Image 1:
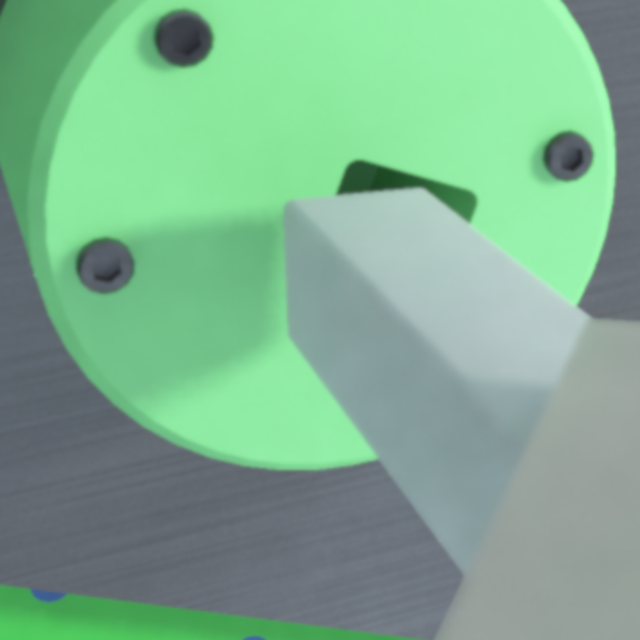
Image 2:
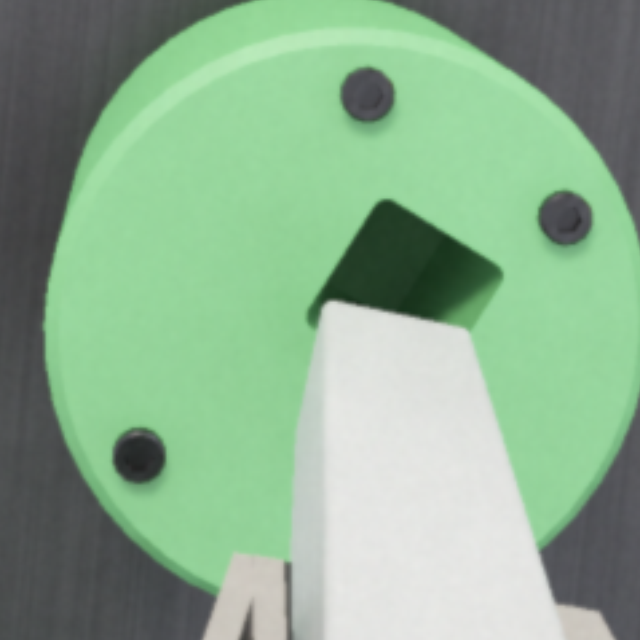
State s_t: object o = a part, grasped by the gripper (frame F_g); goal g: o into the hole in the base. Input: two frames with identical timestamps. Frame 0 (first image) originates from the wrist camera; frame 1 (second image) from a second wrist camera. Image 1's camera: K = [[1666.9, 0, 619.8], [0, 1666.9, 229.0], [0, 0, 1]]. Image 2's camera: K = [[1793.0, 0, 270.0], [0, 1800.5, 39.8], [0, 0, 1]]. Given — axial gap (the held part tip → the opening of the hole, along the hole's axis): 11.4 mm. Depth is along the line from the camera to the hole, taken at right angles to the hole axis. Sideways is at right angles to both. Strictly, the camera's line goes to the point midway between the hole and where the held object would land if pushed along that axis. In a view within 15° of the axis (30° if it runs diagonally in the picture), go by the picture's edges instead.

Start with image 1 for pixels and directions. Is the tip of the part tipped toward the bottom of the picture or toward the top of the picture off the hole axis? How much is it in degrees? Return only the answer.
Down, 5°

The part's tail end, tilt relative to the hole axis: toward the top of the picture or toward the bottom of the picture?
Up

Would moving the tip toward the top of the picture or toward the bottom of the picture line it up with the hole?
Down

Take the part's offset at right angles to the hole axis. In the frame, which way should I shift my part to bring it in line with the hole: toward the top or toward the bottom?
bottom

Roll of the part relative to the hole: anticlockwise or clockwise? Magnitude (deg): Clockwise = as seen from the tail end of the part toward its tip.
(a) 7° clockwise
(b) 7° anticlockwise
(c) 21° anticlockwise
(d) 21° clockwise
c
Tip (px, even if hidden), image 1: [356, 262]
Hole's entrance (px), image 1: [391, 242]
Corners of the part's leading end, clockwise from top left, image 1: [290, 206], [416, 195], [418, 316], [295, 330]
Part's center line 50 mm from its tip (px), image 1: [506, 415]
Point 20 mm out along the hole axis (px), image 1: [443, 303]
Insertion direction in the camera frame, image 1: [-0.41, -0.34, 0.85]
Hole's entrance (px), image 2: [404, 296]
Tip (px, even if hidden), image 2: [382, 384]
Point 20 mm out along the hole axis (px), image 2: [429, 343]
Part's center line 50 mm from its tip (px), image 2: [402, 555]
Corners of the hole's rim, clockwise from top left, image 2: [381, 193], [509, 271], [427, 398], [300, 321]
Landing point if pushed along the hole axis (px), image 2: [370, 355]
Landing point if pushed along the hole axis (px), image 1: [330, 229]

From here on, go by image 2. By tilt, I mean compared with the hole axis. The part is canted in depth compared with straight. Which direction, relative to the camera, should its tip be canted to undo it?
Toward the camera

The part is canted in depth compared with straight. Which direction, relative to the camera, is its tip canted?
Away from the camera

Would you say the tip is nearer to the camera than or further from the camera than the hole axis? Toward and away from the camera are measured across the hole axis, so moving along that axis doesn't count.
Further
